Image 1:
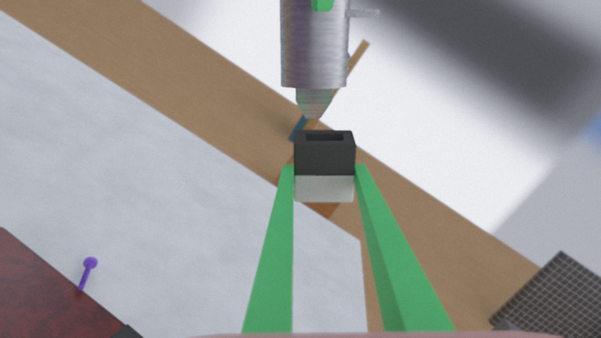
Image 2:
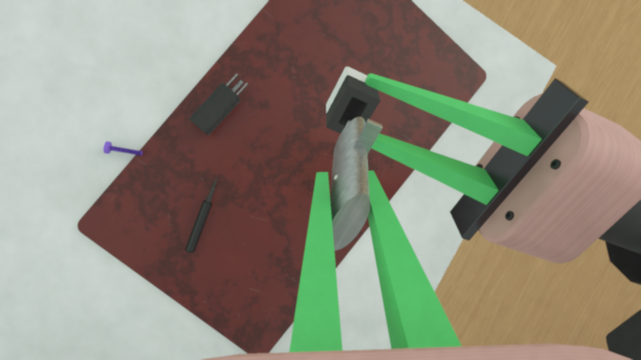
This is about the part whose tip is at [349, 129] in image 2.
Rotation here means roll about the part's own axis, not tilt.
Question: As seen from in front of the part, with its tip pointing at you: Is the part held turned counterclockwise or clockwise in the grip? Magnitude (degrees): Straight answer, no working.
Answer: counterclockwise, 25°

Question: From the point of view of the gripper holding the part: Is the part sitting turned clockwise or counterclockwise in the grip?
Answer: clockwise

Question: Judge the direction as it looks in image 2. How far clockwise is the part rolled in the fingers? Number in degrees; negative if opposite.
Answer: 25

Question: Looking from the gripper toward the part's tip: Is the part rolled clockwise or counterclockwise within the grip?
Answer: clockwise
